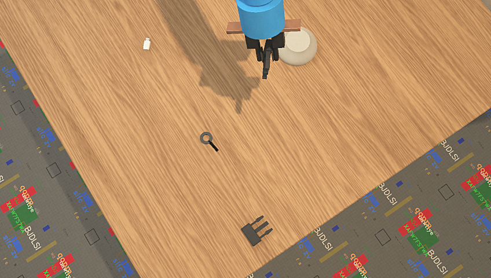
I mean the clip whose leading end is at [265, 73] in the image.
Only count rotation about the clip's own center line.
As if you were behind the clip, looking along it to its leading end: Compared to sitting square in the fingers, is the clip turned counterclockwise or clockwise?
counterclockwise
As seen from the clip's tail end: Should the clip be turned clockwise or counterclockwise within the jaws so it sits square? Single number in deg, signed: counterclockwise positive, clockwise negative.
-15
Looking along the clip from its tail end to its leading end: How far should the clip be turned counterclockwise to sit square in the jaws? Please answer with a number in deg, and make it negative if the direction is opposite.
-15
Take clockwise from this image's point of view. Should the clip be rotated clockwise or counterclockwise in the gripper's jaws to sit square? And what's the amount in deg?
counterclockwise, 15°
